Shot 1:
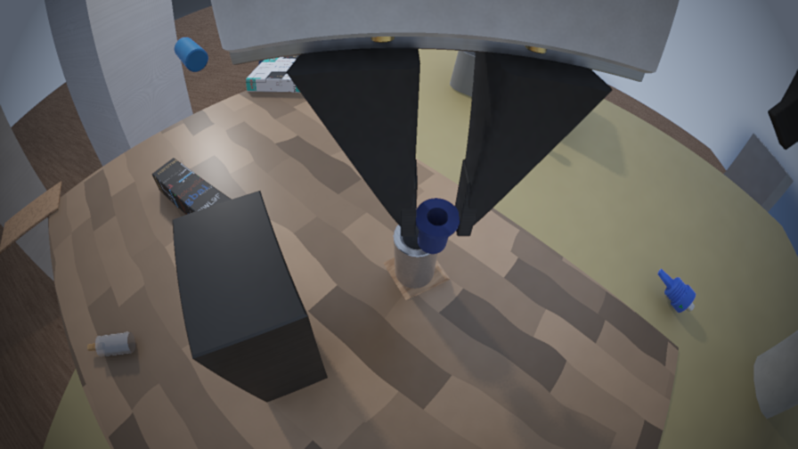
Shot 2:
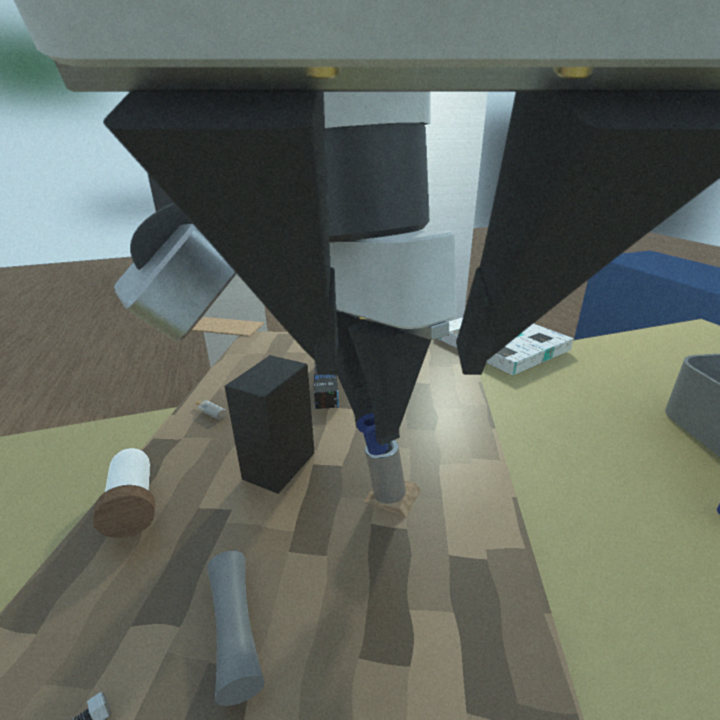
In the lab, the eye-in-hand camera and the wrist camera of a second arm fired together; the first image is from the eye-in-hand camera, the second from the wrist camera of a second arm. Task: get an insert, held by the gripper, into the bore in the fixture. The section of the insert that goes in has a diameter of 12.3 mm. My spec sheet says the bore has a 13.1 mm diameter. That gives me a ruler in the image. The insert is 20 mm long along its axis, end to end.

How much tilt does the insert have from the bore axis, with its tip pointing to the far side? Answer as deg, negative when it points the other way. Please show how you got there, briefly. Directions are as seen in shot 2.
Tip at (378, 448)
10 mm back along its center line: (374, 435)
If it were straight, that would be at (375, 434)
The difference has a component of 0.6 px to the near side
At about 0.94 px/mm, that's 0.6 / 0.94 = 0.6 mm
Its back end leans asin(0.6 / 10) = 3° that way, so its tip points to the far side
Answer: 3
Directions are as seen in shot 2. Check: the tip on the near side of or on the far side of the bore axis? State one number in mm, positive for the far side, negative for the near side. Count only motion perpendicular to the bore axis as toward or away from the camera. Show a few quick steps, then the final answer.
Shot 2: tip at (378, 448), bore at (381, 447)
Shot 1: tip at (432, 240), bore at (417, 235)
Let g be the gap along the axis, d the offset away from shot 2's camera, and s the offset to the right in shot 2
s ≈ -2.2 mm
In shot 2 it looks -0.4 mm out along the axis: 0.82 g + 0.57 d = -0.4
In shot 1 it looks 6.5 mm across the axis (right is positive): -0.91 d + 0.42 s = 6.5
Solving: g = 5.2 mm, d = -8.2 mm
Answer: -8.2
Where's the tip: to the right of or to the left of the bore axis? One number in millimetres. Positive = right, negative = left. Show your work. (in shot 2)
Tip at (378, 448), bore at (381, 447)
Gap along the axis ≈ 5.1 mm
Pushed straight in, it lands at (379, 455)
Its miss has a component of 3.6 px left
Scale that way ≈ 1.65 px/mm
Offset = 3.6 / 1.65 = 2.2 mm
Answer: -2.2
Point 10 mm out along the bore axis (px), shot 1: (418, 222)
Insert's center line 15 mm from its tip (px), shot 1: (436, 223)
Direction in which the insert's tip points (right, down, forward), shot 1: [-0.02, 0.50, 0.87]
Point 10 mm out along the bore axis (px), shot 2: (379, 433)
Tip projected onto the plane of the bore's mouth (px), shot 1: (431, 247)
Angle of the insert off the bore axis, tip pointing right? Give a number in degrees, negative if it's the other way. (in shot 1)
-2
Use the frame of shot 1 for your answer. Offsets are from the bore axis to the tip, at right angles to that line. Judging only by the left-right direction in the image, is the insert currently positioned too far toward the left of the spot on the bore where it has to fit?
No
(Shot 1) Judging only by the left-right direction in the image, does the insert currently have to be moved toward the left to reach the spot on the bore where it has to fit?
Yes
